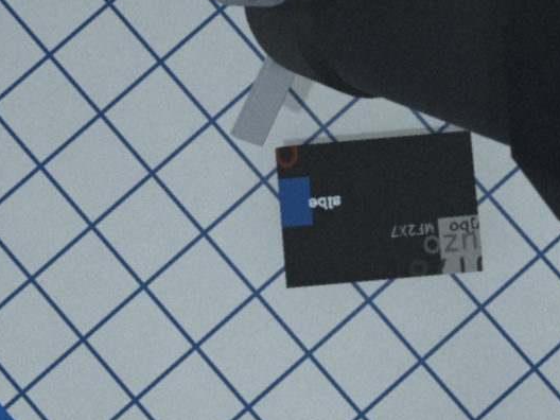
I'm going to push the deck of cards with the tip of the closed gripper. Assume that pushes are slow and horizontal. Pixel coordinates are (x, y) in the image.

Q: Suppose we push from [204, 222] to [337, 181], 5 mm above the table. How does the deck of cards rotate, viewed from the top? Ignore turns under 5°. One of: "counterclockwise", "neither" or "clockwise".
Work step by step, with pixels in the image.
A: In the image, it goes mostly right.
The center of mass is at [379, 206].
The push's line passes above the center of mass.
Pushing right, above the center of mass, turns it clockwise.
Answer: clockwise
